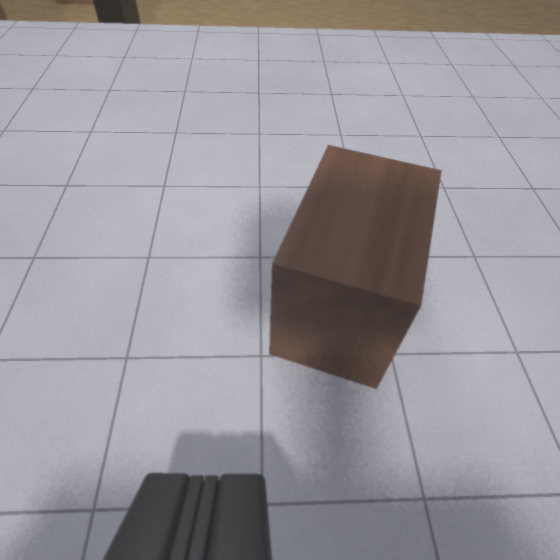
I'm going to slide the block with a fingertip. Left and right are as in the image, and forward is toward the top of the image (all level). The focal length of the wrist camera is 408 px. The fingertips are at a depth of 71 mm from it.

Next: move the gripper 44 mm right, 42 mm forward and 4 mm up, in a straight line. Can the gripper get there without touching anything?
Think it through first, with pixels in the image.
Path of the gripper's tip: (205, 500) to (413, 299)
Height above the table: 8 mm to 12 mm
After 32 mm, a finger hits the block at (381, 355).
Answer: No.
